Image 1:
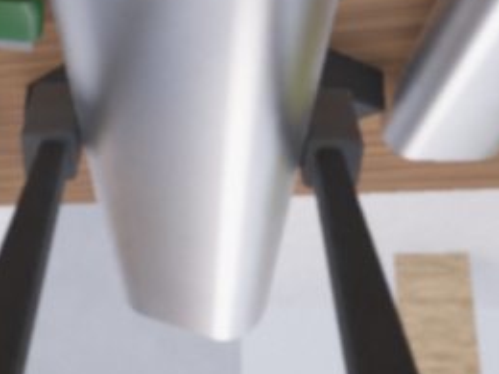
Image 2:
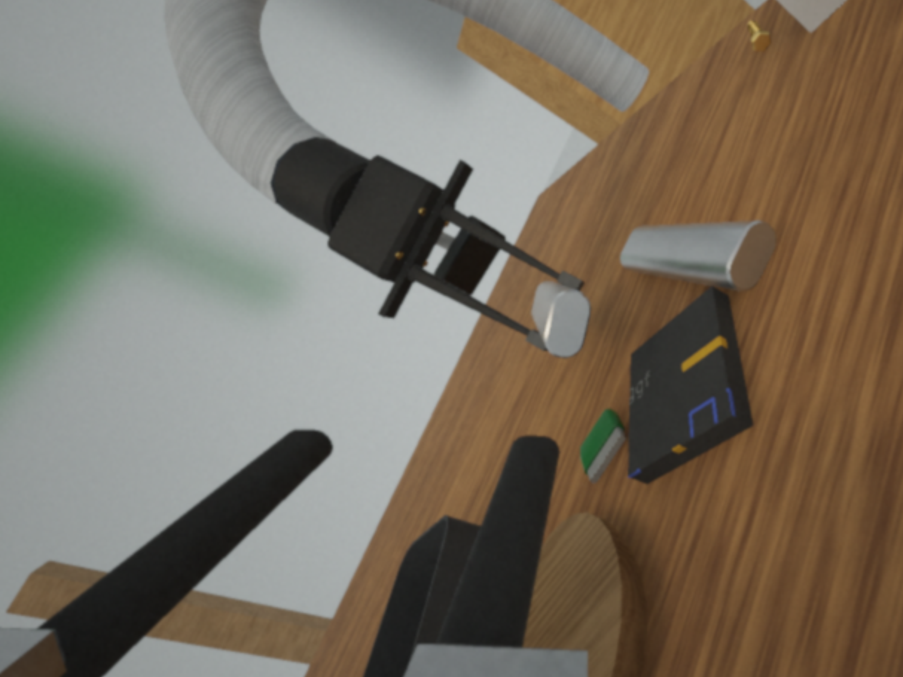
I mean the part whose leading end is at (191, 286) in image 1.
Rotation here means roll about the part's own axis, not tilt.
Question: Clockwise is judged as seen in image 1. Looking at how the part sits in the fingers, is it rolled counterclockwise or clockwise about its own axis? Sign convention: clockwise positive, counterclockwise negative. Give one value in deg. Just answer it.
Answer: 15

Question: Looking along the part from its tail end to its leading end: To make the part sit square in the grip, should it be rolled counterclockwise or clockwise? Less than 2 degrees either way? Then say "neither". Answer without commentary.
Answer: Counterclockwise
